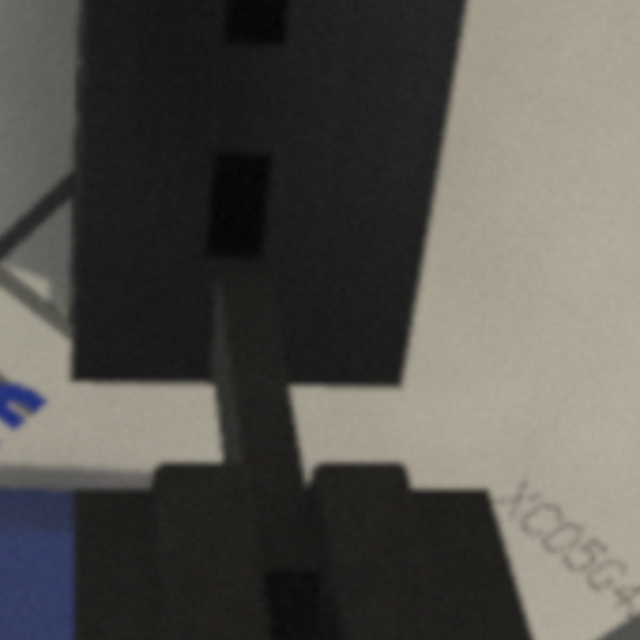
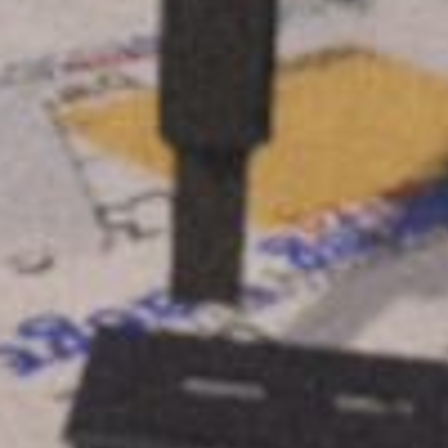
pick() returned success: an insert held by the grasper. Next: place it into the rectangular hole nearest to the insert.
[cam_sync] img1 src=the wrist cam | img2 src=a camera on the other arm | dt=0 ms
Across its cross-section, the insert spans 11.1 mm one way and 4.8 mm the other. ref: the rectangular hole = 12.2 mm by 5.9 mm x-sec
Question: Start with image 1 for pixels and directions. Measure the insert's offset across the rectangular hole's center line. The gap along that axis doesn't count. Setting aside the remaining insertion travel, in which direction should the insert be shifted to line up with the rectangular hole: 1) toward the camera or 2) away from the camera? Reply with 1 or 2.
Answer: 1
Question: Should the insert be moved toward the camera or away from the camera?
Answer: toward the camera
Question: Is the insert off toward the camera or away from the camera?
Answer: away from the camera
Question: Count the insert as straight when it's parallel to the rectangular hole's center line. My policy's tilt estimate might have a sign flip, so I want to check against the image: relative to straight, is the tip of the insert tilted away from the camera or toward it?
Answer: The tip is tilted toward the camera.
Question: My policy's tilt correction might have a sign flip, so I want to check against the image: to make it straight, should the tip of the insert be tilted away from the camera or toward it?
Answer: The tip should be tilted away from the camera.
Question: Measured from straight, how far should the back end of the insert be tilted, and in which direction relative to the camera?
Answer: 2°, toward the camera
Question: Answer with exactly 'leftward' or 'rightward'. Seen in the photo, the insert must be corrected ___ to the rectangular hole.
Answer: rightward
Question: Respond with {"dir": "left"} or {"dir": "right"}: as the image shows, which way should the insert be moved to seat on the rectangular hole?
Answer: {"dir": "right"}
